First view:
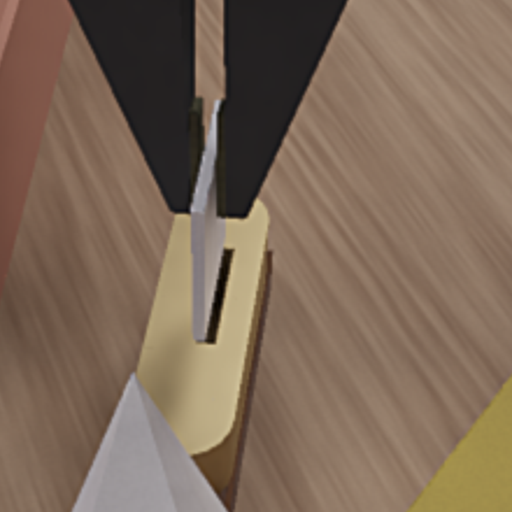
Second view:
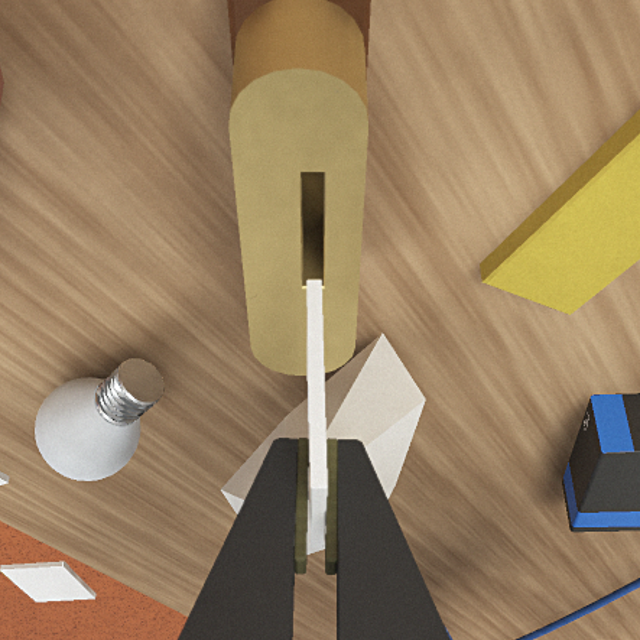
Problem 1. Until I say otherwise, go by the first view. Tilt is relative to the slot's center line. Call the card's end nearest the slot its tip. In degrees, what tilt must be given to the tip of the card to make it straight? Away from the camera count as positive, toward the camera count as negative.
-5°
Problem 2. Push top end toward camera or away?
away
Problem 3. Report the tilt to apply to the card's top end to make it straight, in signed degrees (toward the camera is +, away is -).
-5°
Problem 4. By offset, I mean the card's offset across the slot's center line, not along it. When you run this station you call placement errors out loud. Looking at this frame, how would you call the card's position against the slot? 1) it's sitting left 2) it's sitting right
1
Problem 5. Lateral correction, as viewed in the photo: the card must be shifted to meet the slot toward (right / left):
Right
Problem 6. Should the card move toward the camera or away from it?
away
